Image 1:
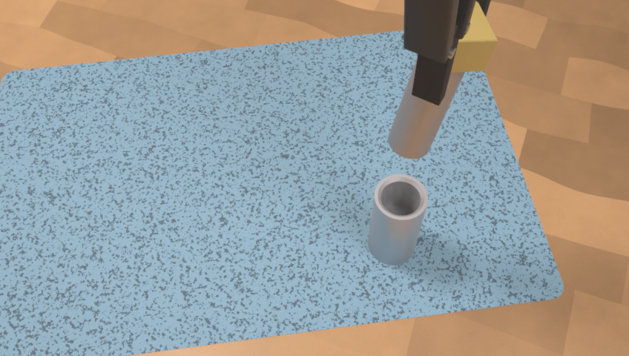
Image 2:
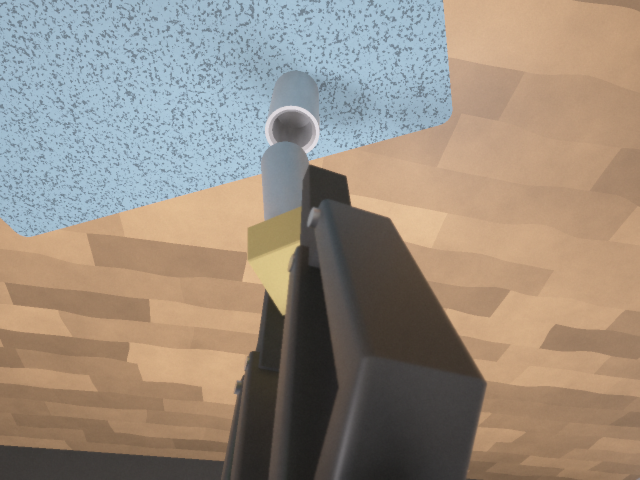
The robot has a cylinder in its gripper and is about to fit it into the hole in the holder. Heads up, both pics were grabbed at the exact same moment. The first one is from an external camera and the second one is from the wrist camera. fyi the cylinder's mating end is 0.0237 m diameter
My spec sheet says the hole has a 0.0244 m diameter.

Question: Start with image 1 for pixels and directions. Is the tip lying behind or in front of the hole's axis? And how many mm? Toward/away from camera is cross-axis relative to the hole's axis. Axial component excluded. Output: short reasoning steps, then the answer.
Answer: Image 1: tip at [408, 144], hole at [401, 196]
Image 2: tip at [284, 162], hole at [292, 132]
Let g be the gap along the axis, d the offset away from image 1's camera, and s the offset to the right in image 1
s ≈ -2.0 mm
In image 1 it looks 29.0 mm out along the axis: 0.53 g + 0.85 d = 29.0
In image 2 it looks 15.1 mm out along the axis: 0.43 g - 0.9 d - 0.05 s = 15.1
Solving: g = 46.1 mm, d = 5.4 mm
Answer: 5.4 mm behind
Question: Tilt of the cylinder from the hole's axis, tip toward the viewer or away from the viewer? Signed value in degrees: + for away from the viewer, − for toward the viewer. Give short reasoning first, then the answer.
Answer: If it were straight, the cylinder would be seen about 37° from end-on
It's seen about 42° from end-on
Its rear end leans 42 - 37 = 5° away from the viewer, so its tip points toward the viewer
Answer: -5
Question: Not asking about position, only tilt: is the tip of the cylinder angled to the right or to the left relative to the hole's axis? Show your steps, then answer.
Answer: Tip at [408, 144]
30 mm back along its center line: [423, 107]
If it were straight, that would be at [414, 109]
The difference has a component of 7.7 px to the right
At about 1.97 px/mm, that's 7.7 / 1.97 = 3.9 mm
Its rear end leans asin(3.9 / 30) = 7° that way, so its tip points to the left
Answer: Left
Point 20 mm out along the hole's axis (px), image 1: [404, 178]
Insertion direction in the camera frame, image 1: [0.01, 0.54, 0.84]
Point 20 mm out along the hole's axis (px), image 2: [290, 148]
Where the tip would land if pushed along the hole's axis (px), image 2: [289, 123]
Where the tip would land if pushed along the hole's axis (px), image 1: [399, 188]
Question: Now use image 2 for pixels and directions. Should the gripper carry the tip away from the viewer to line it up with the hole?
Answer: Yes
